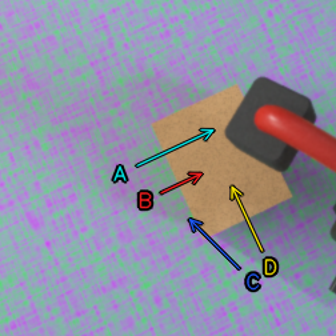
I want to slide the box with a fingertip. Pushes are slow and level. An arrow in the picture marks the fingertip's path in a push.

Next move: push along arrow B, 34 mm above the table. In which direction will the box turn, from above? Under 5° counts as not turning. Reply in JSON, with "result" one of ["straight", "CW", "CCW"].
{"result": "straight"}
